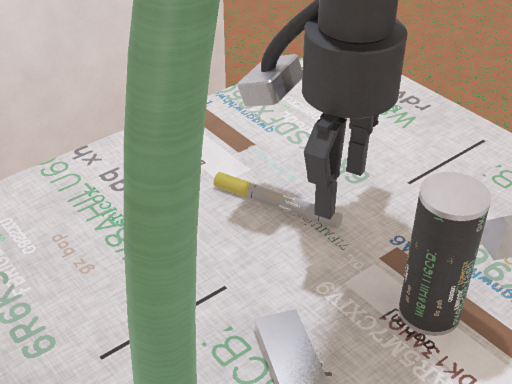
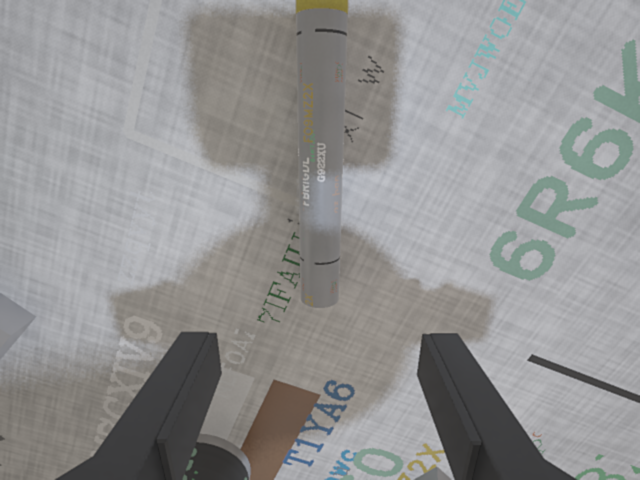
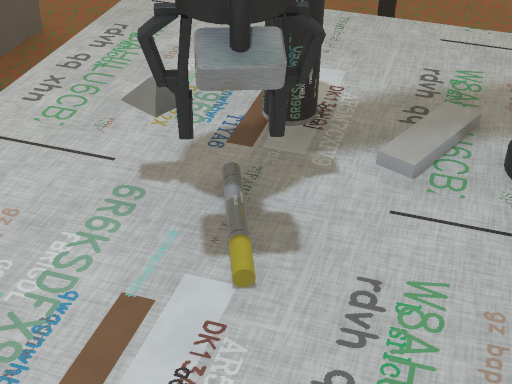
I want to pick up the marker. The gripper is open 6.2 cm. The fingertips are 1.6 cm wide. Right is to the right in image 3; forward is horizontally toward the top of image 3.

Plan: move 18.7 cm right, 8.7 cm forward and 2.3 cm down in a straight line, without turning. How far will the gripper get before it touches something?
All the way
